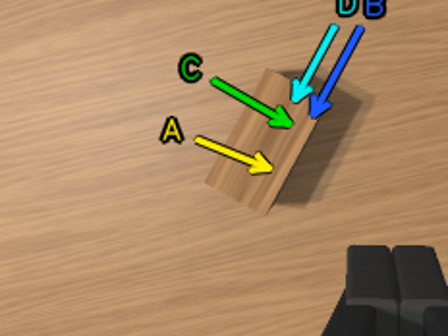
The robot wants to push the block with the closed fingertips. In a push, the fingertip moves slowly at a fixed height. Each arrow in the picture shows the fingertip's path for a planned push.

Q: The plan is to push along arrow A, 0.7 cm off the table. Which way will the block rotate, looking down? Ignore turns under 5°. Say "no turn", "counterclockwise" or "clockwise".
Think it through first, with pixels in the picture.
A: The push goes from (197, 139) to (269, 168).
In the picture, it goes mostly right.
The center of mass is at (270, 139).
The push's line passes below the center of mass.
Pushing right, below the center of mass, turns it counterclockwise.
Answer: counterclockwise
